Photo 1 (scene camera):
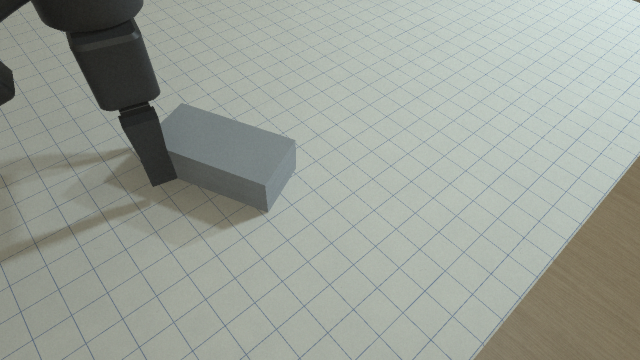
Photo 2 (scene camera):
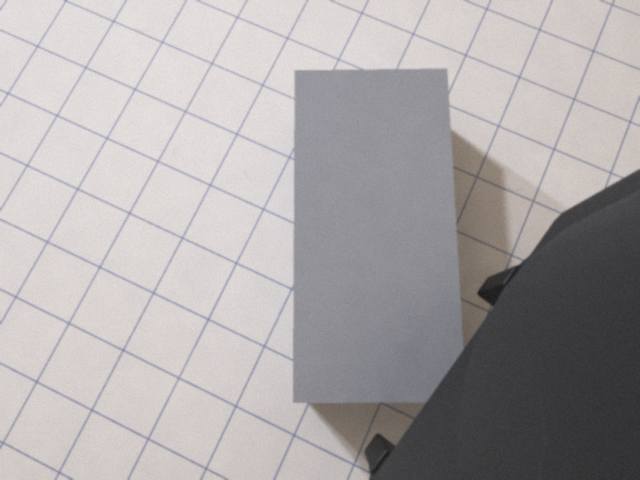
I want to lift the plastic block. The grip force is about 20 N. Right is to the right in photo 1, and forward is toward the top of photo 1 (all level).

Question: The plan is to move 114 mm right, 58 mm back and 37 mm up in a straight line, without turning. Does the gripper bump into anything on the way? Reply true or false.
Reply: true
